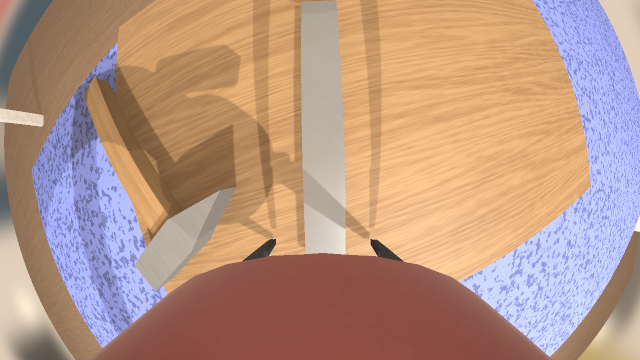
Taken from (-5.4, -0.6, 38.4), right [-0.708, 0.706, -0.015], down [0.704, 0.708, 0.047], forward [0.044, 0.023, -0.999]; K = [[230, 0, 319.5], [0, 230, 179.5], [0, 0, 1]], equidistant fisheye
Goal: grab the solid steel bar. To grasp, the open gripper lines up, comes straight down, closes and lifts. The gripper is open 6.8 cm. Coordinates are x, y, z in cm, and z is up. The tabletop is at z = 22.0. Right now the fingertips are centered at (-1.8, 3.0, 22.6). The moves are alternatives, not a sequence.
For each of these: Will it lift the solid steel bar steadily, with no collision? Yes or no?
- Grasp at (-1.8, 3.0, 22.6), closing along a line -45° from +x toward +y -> No
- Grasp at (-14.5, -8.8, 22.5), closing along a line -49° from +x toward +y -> No
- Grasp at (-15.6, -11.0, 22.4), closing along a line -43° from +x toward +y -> No
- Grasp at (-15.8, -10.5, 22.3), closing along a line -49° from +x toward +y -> No
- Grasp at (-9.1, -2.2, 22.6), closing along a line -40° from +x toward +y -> Yes
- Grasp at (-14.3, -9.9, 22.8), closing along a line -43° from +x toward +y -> No
